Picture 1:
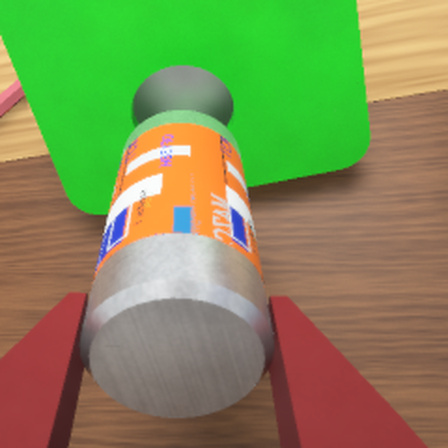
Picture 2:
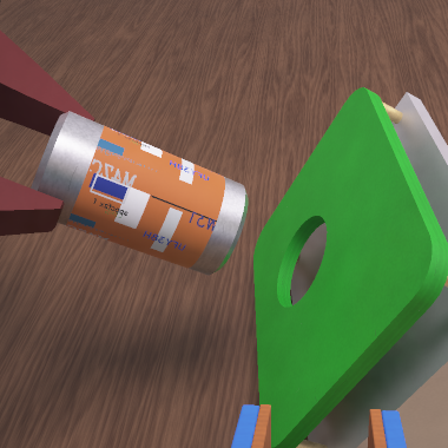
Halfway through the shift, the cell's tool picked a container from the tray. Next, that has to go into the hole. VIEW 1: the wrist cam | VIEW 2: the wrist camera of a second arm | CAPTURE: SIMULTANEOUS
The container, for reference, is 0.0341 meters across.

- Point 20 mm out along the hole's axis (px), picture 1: x=181, y=143
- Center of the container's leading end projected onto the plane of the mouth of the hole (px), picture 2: x=301, y=260
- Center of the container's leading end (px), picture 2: x=228, y=231
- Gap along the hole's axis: 30.0 mm
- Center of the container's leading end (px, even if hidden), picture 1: x=181, y=158
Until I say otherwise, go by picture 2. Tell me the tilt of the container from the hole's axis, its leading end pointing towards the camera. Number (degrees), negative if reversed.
-0.4
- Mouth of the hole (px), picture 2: x=300, y=260
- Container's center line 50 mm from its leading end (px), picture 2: x=87, y=176
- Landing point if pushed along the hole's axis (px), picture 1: x=183, y=111
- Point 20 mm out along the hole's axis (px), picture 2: x=253, y=242
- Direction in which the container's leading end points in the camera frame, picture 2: [0.86, 0.33, 0.38]
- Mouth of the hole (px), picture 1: x=183, y=113
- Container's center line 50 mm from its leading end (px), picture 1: x=178, y=297
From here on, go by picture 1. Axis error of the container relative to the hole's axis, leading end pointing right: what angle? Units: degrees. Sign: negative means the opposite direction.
-0.5
